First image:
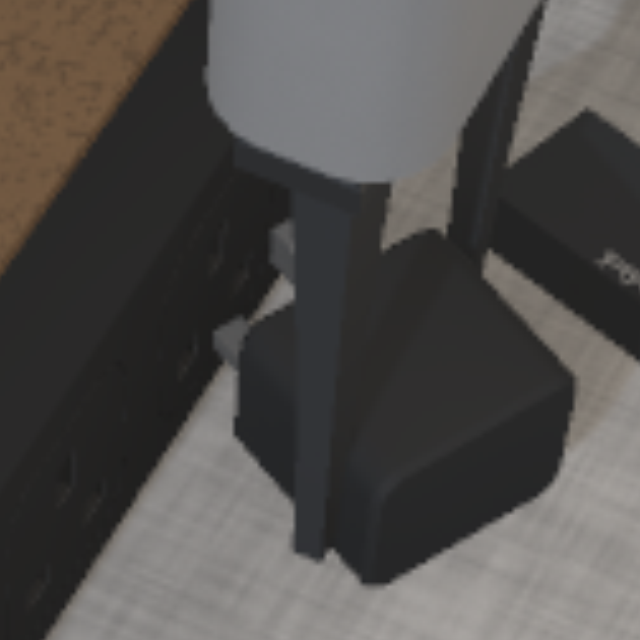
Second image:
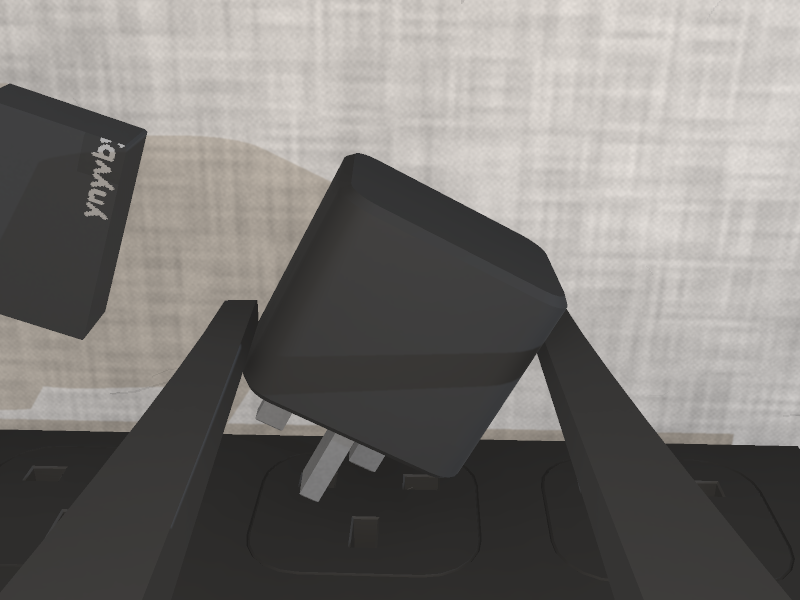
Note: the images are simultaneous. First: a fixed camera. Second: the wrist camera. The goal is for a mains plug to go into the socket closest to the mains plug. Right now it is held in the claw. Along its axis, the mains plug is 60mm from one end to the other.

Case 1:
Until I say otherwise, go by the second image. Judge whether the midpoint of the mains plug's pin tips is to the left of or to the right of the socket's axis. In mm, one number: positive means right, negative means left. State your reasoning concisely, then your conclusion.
Tip at [312, 466], socket at [366, 508]
Gap along the axis ≈ 6.9 mm
Pushed straight in, it lands at [313, 494]
Its miss has a component of 52.8 px left
Scale that way ≈ 4.87 px/mm
Offset = 52.8 / 4.87 = 10.8 mm
Answer: -10.8

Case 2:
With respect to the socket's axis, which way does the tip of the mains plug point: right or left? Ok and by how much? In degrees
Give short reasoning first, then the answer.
Tip at [312, 466]
50 mm back along its center line: [430, 265]
If it were straight, that would be at [302, 237]
The difference has a component of 127.9 px right
At about 5.4 px/mm, that's 127.9 / 5.4 = 23.7 mm
Its back end leans asin(23.7 / 50) = 28° that way, so its tip points left
Answer: 28° left

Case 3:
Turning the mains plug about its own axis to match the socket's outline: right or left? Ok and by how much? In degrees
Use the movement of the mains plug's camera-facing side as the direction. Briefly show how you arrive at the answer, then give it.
Across its tip, its midline runs from [249, 438] to [373, 494]
Matched to the socket, that would run from [249, 437] to [373, 495]
So it's rolled about 2° right
Answer: 2° left

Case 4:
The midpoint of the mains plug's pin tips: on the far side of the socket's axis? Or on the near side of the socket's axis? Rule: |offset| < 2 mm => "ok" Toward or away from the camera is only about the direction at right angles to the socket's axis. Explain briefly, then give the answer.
The second image: tip at [312, 466], socket at [366, 508]
The first image: tip at [276, 267], socket at [216, 279]
Let g be the gap along the axis, d the offset away from the second image's camera, and s the offset to the right in the second image
s ≈ -10.8 mm
In the second image it looks 8.5 mm out along the axis: 0.8 g + 0.6 d + 0.02 s = 8.5
In the first image it looks -5.8 mm across the axis (down is positive): 0.57 d + 0.82 s = -5.8
Solving: g = 6.9 mm, d = 5.4 mm
Answer: Far side
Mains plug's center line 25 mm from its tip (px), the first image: [357, 357]
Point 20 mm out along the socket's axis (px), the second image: [365, 423]
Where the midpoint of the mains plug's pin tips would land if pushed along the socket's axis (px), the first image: [242, 254]
